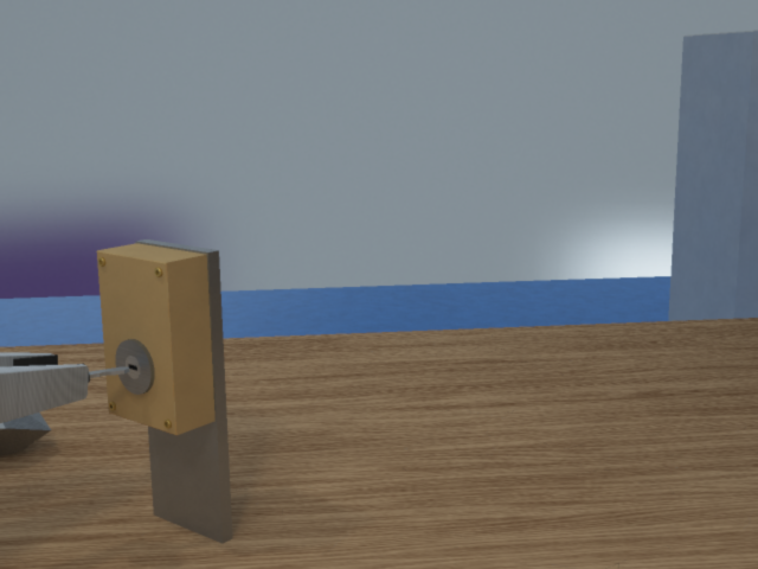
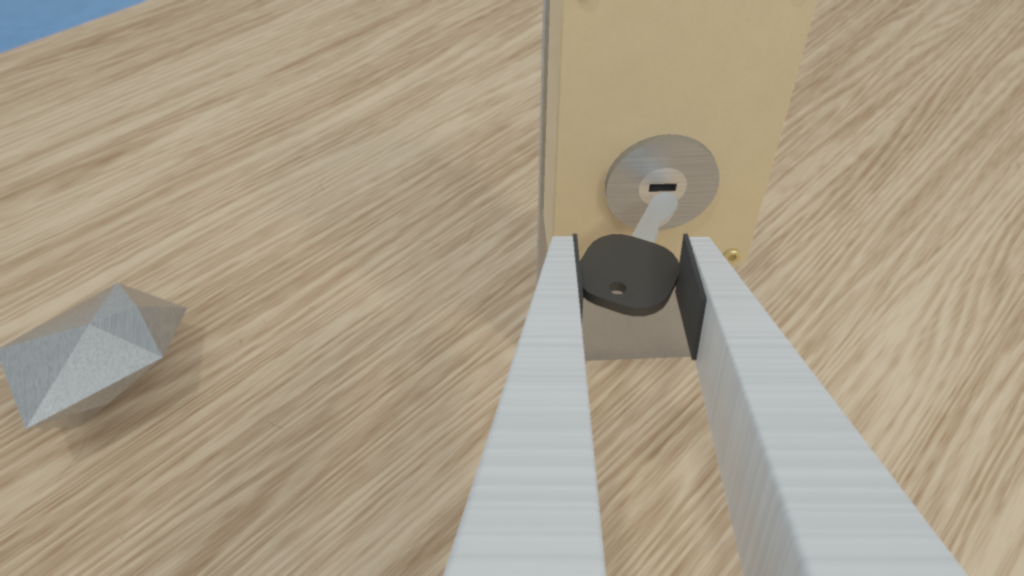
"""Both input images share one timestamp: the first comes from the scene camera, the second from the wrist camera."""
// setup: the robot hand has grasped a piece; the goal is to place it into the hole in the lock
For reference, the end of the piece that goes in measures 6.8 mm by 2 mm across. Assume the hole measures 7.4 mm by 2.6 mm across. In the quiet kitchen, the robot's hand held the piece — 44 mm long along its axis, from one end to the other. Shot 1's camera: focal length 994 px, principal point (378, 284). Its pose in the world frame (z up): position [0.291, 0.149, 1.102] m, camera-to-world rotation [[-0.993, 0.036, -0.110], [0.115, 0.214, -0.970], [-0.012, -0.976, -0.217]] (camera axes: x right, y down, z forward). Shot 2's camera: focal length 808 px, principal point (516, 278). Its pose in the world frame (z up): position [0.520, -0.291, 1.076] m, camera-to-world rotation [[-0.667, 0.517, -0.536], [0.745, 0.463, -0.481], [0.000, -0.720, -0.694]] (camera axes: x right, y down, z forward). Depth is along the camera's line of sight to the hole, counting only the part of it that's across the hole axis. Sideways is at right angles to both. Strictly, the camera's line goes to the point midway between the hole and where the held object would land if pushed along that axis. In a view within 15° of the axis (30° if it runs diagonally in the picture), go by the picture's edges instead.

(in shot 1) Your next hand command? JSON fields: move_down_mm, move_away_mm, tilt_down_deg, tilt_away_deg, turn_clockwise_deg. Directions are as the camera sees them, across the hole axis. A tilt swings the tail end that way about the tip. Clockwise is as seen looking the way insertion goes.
{"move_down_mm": -0.5, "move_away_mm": 1.1, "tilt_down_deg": 8, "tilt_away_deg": -28, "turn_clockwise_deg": 0}
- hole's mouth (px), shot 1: (132, 367)
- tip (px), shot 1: (129, 369)
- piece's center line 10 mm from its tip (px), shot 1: (110, 372)
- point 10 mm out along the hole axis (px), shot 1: (117, 371)
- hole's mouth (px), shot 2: (662, 187)
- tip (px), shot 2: (669, 195)
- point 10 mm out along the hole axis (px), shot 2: (669, 211)
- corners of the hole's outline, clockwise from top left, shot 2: (649, 184), (677, 183), (675, 191), (648, 191)
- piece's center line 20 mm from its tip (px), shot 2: (644, 242)
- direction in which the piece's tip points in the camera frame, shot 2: [0.43, -0.65, 0.63]
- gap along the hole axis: 3.4 mm
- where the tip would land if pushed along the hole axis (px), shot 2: (667, 187)
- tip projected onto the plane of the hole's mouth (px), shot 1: (134, 367)
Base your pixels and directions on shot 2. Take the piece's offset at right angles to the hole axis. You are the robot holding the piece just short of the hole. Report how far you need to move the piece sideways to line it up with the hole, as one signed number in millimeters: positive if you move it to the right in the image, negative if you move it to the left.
-1.1 mm
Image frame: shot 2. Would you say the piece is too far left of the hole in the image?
No
